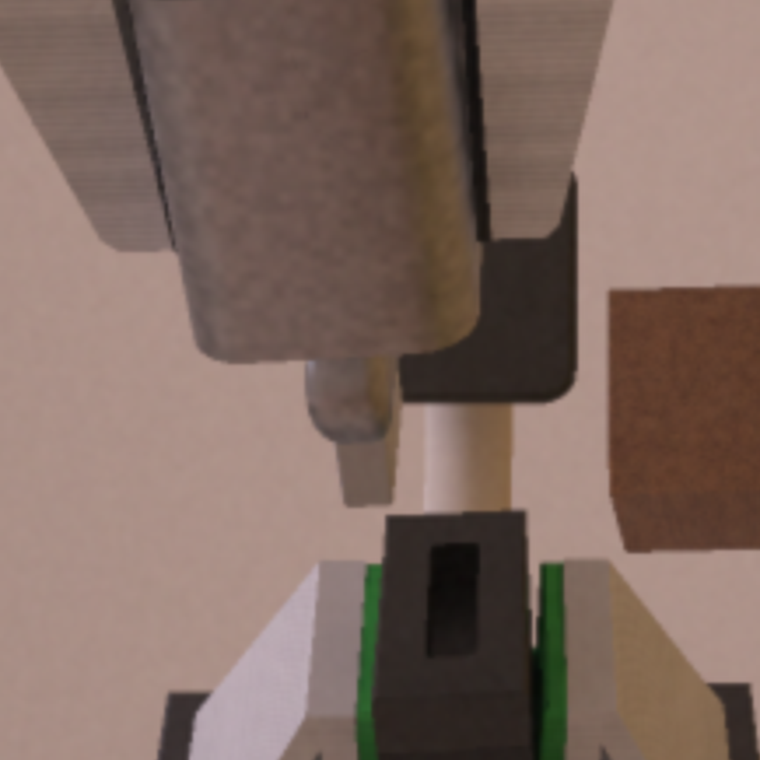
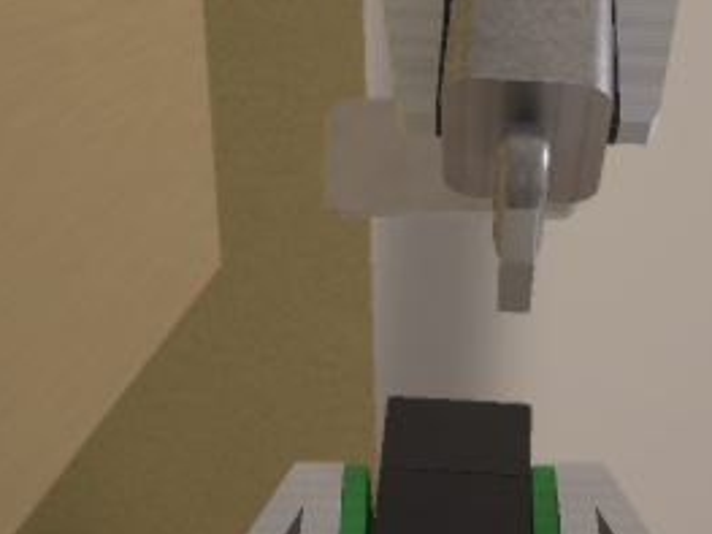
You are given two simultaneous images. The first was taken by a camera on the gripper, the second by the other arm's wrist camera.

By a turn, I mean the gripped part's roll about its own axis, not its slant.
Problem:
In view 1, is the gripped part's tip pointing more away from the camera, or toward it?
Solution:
Away
